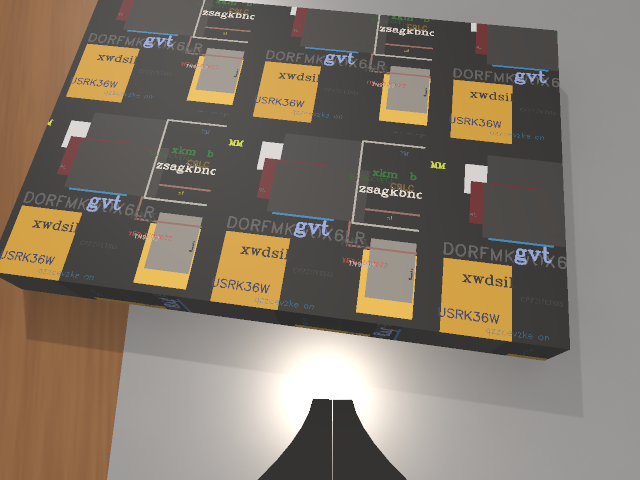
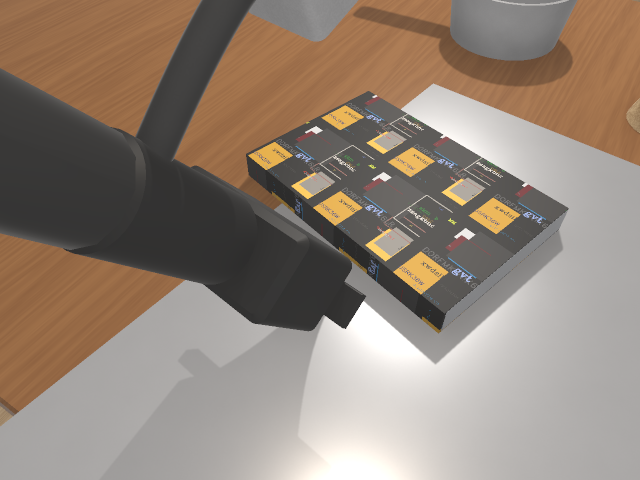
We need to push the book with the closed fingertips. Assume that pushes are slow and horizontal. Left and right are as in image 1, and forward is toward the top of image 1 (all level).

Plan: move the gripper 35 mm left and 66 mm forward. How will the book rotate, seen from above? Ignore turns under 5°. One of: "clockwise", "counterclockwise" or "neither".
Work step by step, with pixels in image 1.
The push goes from (332, 413) to (236, 228).
In image 1, it goes mostly up.
The center of mass is at (299, 155).
The push's line passes left of the center of mass.
Pushing up, left of the center of mass, turns it clockwise.
Answer: clockwise
